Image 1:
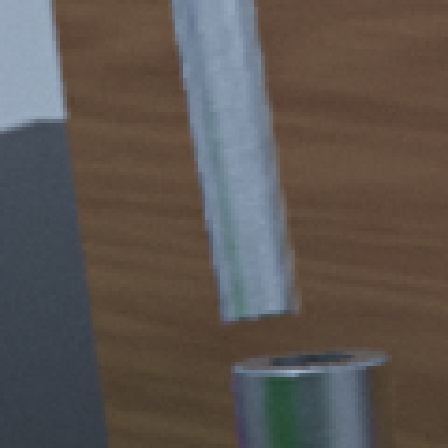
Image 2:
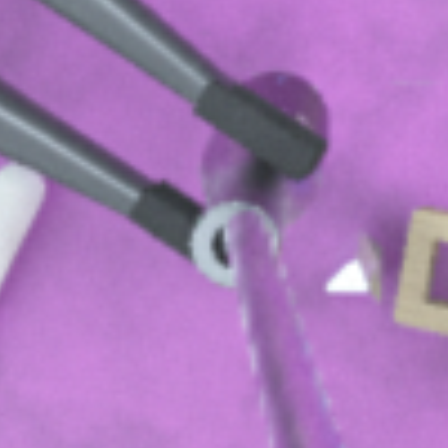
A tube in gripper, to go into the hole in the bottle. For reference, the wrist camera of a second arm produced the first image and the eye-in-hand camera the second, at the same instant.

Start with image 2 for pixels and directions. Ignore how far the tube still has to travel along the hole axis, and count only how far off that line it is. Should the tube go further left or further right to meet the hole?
left
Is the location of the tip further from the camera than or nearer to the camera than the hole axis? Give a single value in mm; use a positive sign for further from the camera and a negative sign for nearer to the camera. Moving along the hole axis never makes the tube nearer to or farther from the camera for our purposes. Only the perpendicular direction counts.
-4.3
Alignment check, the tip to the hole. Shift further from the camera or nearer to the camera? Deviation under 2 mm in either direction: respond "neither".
further
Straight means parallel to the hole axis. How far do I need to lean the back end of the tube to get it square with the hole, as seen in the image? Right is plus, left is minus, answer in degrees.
-8.1°
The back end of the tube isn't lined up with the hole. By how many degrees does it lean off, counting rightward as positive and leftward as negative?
+8.1°
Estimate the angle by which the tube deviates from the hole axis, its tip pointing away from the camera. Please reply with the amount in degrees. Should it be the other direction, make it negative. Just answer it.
+3.4
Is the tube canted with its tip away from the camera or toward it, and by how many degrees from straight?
Tip away from the camera, 3.4°
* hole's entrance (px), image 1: [311, 359]
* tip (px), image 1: [263, 315]
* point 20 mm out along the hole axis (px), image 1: [295, 155]
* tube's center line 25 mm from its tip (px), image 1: [223, 67]
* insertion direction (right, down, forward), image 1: [0.08, 0.99, 0.09]
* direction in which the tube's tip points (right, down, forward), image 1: [0.16, 0.99, -0.04]
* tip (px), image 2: [247, 233]
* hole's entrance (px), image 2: [235, 246]
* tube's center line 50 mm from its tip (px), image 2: [271, 321]
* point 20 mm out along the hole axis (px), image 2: [224, 279]
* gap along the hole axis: 4.6 mm
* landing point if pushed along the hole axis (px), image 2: [249, 226]
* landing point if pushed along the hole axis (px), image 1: [266, 362]
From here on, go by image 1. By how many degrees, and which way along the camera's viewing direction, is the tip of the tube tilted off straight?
7.5° toward the camera
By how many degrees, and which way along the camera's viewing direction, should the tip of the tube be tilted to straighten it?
7.5° away from the camera
